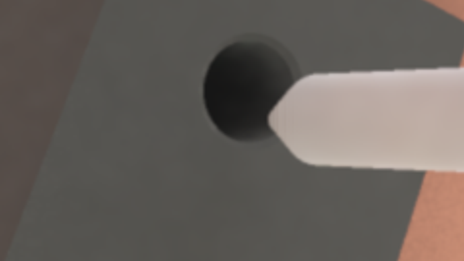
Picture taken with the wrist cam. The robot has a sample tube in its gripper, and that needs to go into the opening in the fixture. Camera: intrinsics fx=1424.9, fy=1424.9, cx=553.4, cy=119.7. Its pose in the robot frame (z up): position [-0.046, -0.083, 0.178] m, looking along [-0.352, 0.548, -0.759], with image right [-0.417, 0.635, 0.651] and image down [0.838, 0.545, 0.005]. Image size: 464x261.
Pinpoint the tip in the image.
(278, 119)

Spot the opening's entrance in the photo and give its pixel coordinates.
(253, 91)

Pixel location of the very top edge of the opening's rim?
(253, 40)

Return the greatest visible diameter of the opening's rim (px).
103

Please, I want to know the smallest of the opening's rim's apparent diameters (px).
92

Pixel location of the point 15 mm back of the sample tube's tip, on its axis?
(361, 119)

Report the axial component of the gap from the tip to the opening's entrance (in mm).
4

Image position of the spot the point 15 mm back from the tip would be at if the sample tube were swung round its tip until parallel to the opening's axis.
(360, 120)

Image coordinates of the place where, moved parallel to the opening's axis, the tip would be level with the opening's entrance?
(257, 119)

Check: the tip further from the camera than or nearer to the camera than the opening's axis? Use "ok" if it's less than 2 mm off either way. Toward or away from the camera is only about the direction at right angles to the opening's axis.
ok

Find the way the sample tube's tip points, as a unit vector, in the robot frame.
[0.01, 0.00, -1.00]

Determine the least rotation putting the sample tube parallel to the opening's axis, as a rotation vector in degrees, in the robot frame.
[0, 0, 0]

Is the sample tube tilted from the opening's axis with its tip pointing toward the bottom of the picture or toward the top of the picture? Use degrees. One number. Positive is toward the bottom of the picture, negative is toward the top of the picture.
0

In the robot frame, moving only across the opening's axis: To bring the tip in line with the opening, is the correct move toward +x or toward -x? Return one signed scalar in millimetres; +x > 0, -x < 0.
-2

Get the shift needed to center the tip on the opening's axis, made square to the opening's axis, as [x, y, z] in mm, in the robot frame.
[-2.2, -1.9, 0.0]
